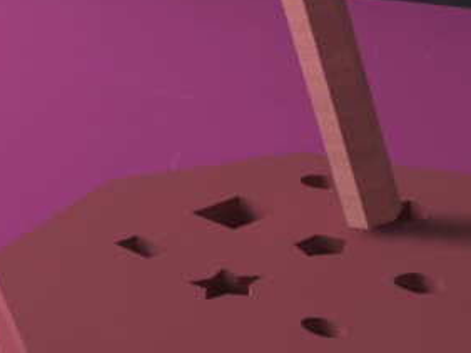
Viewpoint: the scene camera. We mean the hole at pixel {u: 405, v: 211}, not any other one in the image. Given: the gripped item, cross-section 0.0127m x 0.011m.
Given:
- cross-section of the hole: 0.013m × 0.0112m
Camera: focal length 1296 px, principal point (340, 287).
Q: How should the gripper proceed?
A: Tilt the gripped item's tail end 15.1 degrees right, pivoting on its leading end. Shift the gripped item 6.6 mm right and 7.7 mm to the far side. Then push it straight in.

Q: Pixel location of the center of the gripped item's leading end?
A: (375, 217)

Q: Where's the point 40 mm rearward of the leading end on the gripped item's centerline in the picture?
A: (325, 40)

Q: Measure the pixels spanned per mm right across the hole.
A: 4.5

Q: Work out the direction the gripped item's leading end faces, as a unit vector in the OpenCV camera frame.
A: [0.27, 0.88, 0.38]

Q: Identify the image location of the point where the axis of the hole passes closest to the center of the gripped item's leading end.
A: (405, 204)

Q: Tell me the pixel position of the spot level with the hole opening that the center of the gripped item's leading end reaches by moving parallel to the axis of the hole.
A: (375, 224)

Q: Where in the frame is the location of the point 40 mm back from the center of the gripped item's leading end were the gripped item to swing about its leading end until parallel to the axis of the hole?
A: (375, 35)
